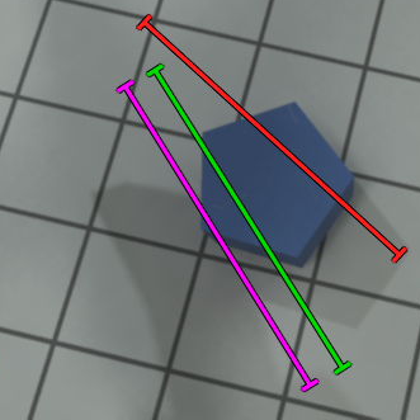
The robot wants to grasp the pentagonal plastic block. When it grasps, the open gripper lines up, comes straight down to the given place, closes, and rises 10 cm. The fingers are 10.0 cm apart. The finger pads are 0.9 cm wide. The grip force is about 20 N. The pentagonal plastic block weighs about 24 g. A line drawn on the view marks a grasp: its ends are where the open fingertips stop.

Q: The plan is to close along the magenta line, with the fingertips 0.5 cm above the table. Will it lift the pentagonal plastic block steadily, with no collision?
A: No.
